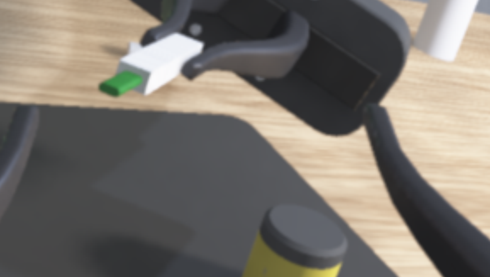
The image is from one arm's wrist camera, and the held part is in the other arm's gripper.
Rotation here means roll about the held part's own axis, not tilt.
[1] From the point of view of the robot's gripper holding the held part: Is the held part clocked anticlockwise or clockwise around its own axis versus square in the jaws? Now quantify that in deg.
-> Clockwise, 14°
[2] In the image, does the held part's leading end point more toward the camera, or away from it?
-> Toward
